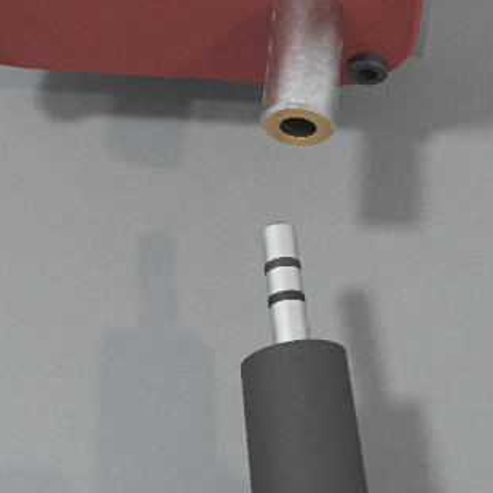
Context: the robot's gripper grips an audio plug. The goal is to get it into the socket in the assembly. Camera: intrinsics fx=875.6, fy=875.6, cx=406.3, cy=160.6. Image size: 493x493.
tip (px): (277, 228)
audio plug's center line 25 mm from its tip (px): (309, 484)
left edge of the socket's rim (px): (279, 125)
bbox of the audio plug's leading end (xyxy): [265, 221, 289, 234]
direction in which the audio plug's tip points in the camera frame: [-0.18, -0.82, 0.54]
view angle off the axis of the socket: 57 deg
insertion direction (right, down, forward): [0.01, -0.85, 0.52]
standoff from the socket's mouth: 8 mm
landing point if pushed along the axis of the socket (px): (284, 158)
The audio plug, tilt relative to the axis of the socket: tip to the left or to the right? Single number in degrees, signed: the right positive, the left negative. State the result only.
-11
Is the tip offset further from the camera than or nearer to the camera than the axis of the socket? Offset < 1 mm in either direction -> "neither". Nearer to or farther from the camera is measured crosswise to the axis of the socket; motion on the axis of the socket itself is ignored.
further
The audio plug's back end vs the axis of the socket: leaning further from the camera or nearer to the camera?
nearer
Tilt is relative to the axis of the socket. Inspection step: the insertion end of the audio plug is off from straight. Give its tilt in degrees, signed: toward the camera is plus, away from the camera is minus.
-4°
